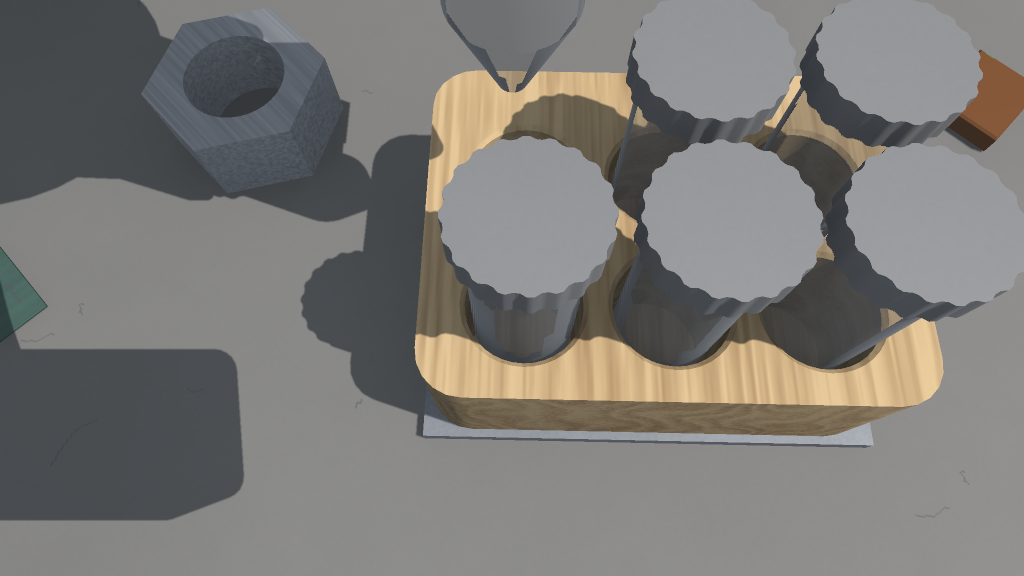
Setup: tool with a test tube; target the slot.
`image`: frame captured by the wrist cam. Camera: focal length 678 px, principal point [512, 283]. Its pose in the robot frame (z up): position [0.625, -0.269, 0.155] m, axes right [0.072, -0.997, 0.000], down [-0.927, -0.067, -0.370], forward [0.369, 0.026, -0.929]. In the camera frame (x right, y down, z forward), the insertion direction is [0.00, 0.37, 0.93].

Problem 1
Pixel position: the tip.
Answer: [512, 79]
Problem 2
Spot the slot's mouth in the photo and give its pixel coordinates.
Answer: [526, 174]
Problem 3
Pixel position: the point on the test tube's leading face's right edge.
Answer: [528, 80]
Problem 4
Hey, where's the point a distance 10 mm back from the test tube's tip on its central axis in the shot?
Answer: [512, 35]
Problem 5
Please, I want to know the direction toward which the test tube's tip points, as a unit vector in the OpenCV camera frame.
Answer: [0.00, 0.37, 0.93]
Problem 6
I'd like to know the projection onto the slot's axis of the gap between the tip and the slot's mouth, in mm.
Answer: 30
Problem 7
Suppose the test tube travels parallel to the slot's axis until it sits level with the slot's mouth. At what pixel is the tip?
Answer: [512, 175]
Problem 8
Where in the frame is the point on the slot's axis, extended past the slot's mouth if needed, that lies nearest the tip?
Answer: [529, 79]
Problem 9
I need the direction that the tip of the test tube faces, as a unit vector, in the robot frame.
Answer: [0.00, 0.00, -1.00]
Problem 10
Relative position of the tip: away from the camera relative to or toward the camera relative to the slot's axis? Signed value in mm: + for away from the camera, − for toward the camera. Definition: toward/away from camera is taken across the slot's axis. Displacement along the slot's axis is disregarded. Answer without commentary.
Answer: 0
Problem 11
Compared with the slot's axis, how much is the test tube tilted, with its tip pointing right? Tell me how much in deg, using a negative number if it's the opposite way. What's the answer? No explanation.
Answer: 0
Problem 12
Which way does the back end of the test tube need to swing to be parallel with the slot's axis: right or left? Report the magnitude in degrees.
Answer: 0°
